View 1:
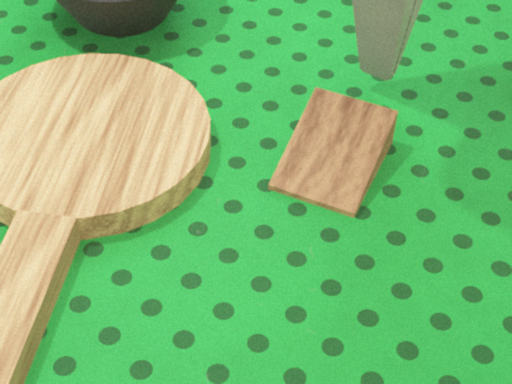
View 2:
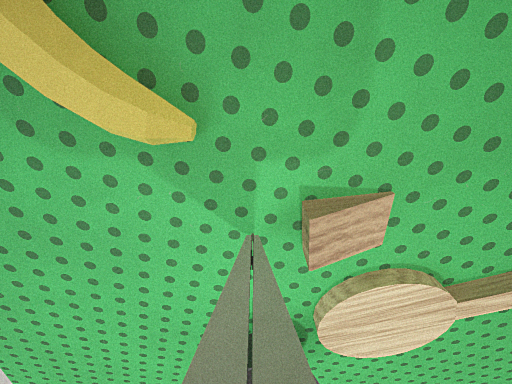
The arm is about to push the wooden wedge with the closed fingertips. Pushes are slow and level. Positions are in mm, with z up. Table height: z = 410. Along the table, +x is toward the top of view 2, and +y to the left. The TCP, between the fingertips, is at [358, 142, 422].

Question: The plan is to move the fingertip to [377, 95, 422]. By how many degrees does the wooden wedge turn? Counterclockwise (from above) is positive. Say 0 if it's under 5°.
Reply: -17

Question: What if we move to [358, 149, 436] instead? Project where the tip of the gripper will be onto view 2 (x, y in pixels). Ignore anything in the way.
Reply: [239, 261]
